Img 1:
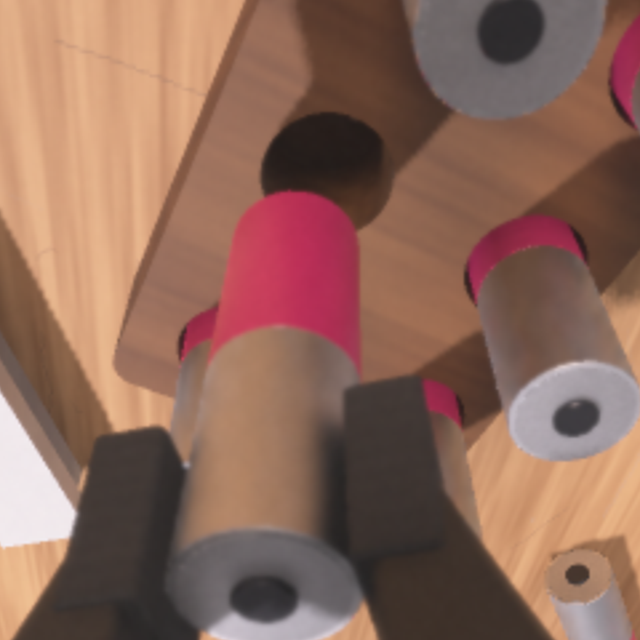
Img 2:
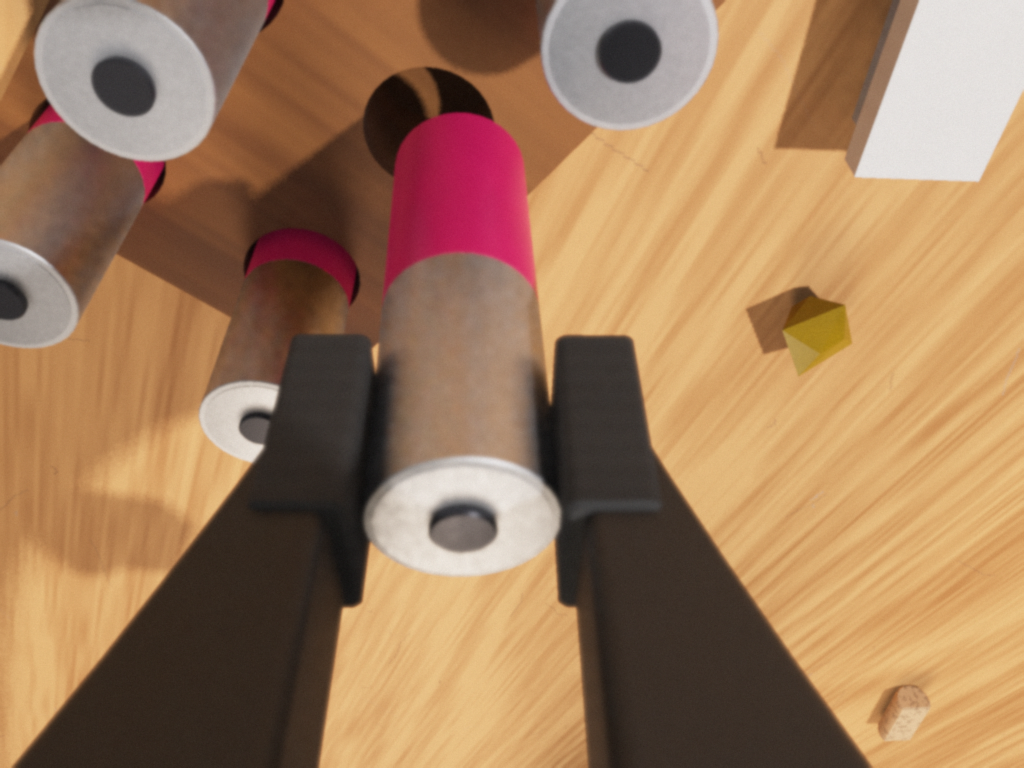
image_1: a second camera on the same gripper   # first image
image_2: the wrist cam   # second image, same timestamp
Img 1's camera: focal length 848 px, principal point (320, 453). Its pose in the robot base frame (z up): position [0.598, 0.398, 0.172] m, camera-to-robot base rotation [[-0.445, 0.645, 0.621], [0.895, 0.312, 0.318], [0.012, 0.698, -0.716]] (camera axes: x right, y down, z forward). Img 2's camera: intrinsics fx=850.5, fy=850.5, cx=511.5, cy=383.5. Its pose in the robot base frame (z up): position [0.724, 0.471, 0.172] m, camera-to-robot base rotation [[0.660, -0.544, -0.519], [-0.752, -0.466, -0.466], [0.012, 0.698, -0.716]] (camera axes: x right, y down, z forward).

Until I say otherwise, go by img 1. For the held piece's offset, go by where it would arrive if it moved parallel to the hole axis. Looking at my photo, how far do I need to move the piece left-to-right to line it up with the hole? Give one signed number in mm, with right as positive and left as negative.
+5.5 mm
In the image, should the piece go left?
No
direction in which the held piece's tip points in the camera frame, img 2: [-0.05, -0.71, 0.71]
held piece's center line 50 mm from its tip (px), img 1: (276, 462)
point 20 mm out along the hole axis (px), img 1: (329, 237)
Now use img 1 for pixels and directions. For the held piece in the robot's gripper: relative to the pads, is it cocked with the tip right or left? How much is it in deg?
right, 2.1°
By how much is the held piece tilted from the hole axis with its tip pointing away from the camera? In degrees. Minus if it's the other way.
0.3
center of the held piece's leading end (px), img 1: (295, 249)
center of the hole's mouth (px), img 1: (327, 178)
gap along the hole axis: 17.7 mm
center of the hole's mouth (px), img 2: (429, 131)
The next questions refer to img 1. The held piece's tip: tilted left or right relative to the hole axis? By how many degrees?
right, 2.2°
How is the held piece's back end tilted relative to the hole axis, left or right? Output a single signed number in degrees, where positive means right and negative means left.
-2.2
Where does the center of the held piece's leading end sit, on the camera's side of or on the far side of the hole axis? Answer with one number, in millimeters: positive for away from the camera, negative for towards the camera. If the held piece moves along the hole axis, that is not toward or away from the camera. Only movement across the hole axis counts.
3.6
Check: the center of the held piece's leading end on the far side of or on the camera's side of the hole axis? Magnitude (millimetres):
far side, 3.6 mm
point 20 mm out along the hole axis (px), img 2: (422, 190)
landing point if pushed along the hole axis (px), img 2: (463, 120)
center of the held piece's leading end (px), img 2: (460, 171)
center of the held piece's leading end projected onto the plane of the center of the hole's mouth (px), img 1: (296, 197)
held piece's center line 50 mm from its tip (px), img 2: (461, 389)
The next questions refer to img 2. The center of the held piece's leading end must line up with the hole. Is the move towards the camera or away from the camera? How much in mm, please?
away, 2.9 mm
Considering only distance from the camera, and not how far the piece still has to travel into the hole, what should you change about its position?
Move it farther from the camera
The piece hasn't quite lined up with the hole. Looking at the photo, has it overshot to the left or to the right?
It has overshot to the right.
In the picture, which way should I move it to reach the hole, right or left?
left
